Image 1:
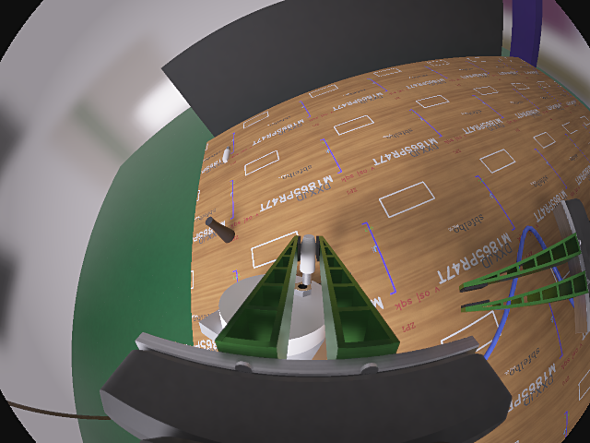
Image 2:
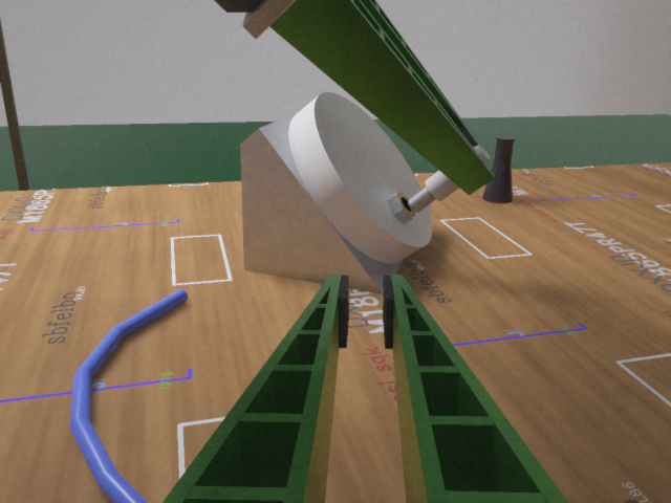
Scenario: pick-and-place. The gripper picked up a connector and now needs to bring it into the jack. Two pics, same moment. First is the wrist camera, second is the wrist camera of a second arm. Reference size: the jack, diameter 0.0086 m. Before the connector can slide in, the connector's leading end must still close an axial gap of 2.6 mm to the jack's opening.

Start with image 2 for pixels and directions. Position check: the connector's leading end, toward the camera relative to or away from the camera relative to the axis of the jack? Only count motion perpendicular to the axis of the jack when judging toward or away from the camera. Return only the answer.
Toward

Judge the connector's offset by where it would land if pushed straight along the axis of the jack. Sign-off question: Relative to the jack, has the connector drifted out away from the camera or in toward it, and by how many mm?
In toward the camera, 2.4 mm

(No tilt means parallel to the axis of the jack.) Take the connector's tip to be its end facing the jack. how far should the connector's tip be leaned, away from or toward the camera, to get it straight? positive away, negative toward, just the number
-2°

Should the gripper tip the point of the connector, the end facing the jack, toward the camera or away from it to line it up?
Toward the camera

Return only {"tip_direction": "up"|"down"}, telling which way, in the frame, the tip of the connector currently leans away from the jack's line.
{"tip_direction": "down"}

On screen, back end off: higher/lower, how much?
Higher, 4°

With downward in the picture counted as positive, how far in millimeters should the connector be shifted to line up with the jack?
-2.9 mm

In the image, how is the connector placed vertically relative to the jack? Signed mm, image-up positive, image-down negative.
-2.9 mm
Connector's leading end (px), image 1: [306, 283]
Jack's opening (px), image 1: [302, 286]
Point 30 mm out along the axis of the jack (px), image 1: [304, 254]
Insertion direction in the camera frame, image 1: [-0.03, 0.97, 0.26]
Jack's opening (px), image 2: [406, 204]
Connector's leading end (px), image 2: [412, 207]
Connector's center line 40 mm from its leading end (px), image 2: [476, 157]
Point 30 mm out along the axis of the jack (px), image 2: [456, 171]
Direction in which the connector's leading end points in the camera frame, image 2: [-0.68, 0.54, 0.49]
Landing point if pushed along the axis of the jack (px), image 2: [408, 210]
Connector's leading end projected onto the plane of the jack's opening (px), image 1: [306, 286]
